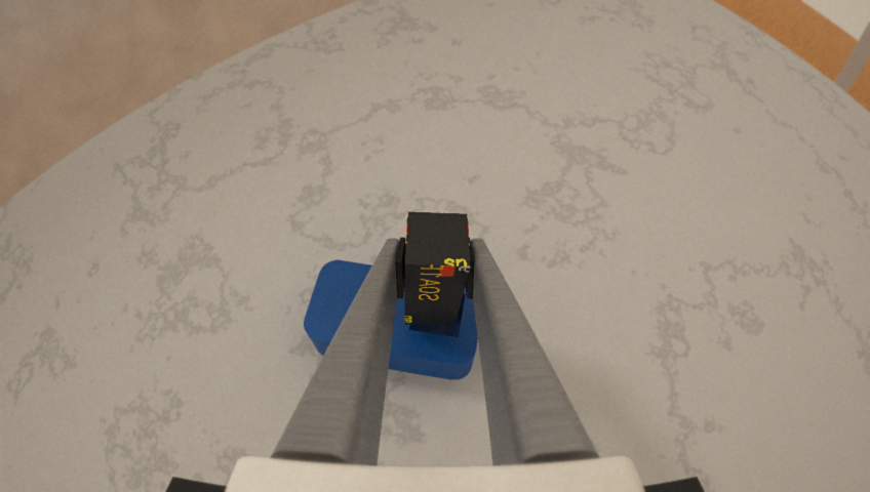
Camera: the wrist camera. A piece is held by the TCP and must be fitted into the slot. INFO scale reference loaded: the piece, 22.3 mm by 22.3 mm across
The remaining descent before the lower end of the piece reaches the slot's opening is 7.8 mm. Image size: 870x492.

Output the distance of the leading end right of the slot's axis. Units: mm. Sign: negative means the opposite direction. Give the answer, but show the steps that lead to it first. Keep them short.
Leading end at x=430, y=302, slot at x=437, y=311
Gap along the axis ≈ 7.8 mm
Pushed straight in, it lands at x=430, y=309
Its miss has a component of 7.8 px left
Scale that way ≈ 2.13 px/mm
Offset = 7.8 / 2.13 = 3.7 mm
Answer: -3.7
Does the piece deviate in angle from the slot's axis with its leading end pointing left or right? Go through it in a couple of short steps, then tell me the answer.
Leading end at x=430, y=302
50 mm back along its center line: x=436, y=246
If it were straight, that would be at x=429, y=241
The difference has a component of 7.0 px right
At about 2.76 px/mm, that's 7.0 / 2.76 = 2.5 mm
Its upper end leans asin(2.5 / 50) = 3° that way, so its leading end points left
Answer: left
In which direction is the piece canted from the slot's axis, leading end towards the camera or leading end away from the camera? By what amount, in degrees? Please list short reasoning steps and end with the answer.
If it were straight, the piece would be seen about 26° from end-on
It's seen about 24° from end-on
Its upper end leans 26 - 24 = 2° towards the camera, so its leading end points away from the camera
Answer: 2 degrees away
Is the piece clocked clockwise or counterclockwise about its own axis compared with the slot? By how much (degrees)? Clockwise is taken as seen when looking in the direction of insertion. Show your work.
Across its leading end, its midline runs from x=405, y=301 to x=454, y=302
Matched to the slot, that would run from x=406, y=297 to x=454, y=306
So it's rolled about 10° counterclockwise
Answer: 10 degrees counterclockwise
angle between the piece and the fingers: 54 degrees
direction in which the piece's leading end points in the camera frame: [-0.06, 0.51, 0.86]
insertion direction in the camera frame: [-0.01, 0.55, 0.84]
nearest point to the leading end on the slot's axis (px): x=438, y=304
